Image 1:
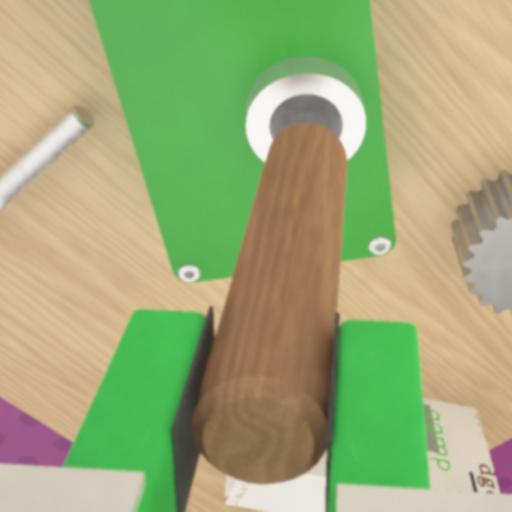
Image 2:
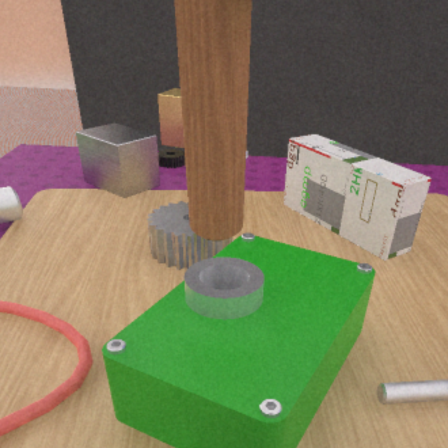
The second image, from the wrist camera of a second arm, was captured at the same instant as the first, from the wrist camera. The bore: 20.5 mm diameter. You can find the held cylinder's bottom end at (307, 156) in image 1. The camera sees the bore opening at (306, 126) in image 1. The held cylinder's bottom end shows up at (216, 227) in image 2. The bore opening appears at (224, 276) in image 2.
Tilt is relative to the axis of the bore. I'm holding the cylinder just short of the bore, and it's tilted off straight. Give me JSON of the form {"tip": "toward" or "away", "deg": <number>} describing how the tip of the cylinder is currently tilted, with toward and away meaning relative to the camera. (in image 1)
{"tip": "away", "deg": 10}
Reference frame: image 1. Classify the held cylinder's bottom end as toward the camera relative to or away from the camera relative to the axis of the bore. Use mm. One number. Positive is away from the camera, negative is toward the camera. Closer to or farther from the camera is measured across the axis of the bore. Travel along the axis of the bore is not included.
-5.8
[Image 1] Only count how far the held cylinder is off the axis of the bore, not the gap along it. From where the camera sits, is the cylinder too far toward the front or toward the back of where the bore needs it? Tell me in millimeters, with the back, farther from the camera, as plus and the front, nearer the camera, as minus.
-5.8 mm
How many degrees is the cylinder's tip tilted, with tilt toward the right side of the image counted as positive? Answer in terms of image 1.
6°
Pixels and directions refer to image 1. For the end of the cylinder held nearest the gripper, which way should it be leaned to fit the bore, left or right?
right
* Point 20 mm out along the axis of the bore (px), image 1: (309, 168)
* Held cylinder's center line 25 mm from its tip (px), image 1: (299, 204)
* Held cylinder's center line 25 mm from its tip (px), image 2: (215, 163)
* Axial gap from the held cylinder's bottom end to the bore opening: 23.4 mm
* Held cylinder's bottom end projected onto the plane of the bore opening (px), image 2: (216, 282)
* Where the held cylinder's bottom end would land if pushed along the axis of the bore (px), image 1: (303, 108)
